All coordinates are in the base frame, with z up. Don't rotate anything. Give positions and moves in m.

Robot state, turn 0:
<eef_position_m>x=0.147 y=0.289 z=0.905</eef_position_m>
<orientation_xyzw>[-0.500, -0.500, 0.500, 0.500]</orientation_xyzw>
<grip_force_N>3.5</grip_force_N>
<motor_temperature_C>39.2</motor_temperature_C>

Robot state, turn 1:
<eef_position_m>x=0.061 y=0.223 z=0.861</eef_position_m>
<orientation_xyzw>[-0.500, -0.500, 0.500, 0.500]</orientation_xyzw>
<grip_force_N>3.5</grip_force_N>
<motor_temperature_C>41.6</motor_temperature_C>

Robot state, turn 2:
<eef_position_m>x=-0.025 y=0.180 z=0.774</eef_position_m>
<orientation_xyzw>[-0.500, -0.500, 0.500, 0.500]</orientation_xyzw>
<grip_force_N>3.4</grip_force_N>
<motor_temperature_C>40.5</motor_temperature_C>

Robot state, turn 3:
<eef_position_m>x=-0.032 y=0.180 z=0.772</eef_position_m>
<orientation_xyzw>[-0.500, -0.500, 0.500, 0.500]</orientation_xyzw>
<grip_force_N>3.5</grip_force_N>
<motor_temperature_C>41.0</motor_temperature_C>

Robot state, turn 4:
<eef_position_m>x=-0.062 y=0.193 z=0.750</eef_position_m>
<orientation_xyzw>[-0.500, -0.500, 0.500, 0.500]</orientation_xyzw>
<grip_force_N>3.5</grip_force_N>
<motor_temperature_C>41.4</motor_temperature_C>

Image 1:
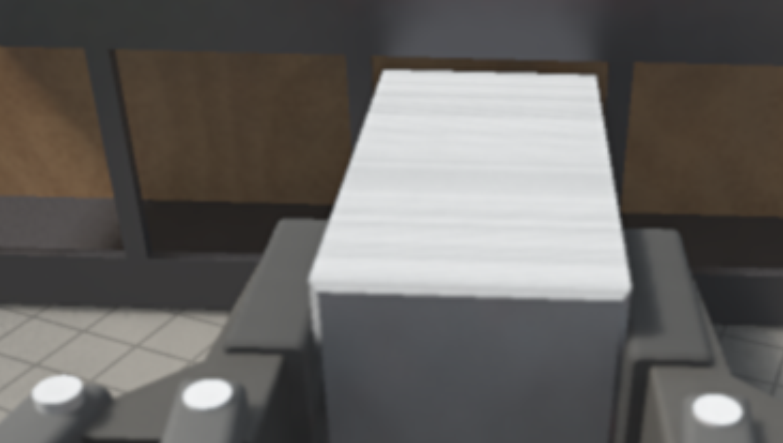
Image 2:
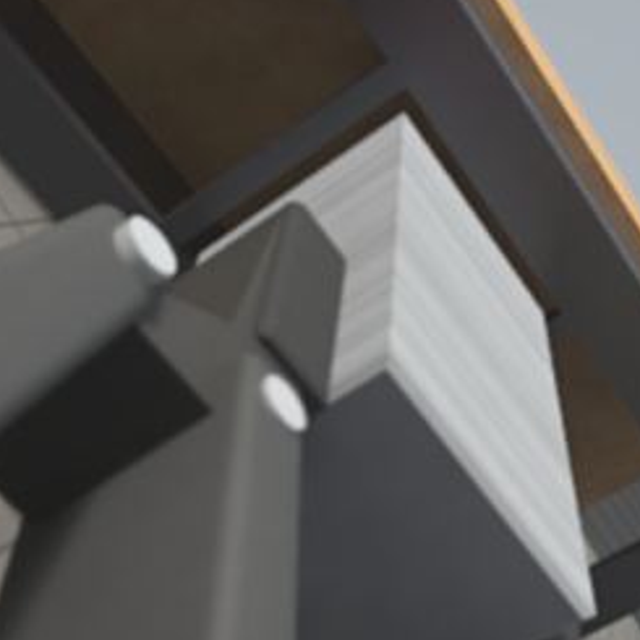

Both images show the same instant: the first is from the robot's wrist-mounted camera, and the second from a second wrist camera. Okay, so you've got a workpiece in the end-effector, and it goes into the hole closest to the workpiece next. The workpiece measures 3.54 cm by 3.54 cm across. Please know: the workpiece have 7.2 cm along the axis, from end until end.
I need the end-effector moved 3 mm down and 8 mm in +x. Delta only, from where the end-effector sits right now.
x=0.008 y=0.000 z=-0.003

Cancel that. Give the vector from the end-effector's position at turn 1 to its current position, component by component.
x=-0.123 y=-0.030 z=-0.111

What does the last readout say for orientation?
[-0.500, -0.500, 0.500, 0.500]
